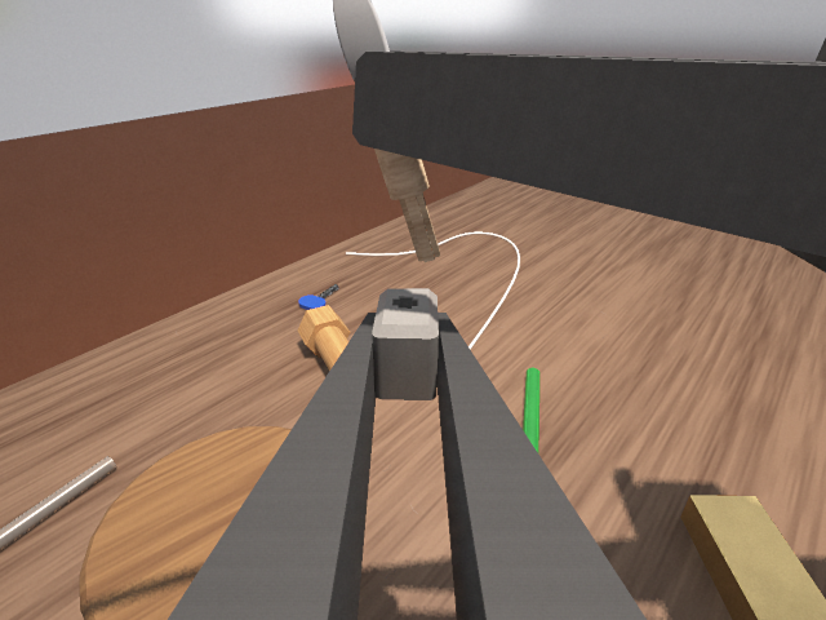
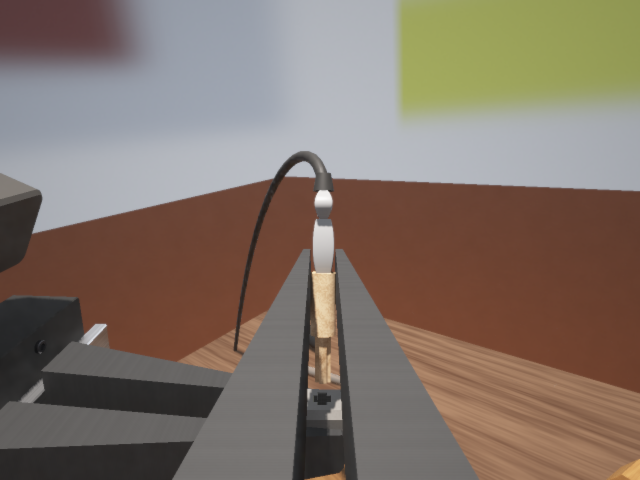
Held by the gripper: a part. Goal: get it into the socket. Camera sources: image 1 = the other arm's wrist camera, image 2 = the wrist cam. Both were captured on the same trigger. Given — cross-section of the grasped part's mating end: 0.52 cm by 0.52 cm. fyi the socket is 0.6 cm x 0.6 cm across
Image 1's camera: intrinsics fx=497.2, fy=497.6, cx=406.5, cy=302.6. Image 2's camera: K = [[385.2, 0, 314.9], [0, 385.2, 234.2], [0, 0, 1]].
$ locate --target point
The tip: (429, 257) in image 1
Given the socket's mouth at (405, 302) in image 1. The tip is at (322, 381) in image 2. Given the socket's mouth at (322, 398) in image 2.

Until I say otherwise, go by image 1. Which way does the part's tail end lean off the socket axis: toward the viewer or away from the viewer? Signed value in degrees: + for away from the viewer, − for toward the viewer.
+1

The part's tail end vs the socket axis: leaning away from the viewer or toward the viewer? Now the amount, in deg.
1° away

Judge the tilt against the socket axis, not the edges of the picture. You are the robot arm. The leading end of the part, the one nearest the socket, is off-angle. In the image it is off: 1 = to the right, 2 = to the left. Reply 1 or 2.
1

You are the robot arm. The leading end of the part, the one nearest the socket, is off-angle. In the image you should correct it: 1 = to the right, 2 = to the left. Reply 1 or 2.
2

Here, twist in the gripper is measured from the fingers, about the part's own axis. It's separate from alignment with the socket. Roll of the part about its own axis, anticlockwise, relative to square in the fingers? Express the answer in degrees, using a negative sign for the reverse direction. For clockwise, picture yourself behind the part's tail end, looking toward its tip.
0

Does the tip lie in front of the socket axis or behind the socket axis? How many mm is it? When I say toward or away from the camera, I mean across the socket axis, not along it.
0.2 mm behind

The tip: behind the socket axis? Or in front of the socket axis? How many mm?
0.2 mm behind

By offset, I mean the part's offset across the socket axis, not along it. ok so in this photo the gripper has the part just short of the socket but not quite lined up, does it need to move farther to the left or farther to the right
farther to the left

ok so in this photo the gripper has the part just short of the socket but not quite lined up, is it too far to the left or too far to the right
too far to the right
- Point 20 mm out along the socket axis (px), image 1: (405, 223)
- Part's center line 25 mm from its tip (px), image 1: (397, 151)
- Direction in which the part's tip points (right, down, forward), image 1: [0.29, 0.86, 0.42]
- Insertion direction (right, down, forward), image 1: [0.00, 0.89, 0.46]
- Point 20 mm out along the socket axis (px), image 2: (321, 350)
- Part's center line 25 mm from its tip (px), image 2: (323, 307)
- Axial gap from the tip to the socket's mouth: 11.8 mm
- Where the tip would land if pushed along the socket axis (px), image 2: (322, 409)
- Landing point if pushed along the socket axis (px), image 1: (428, 301)
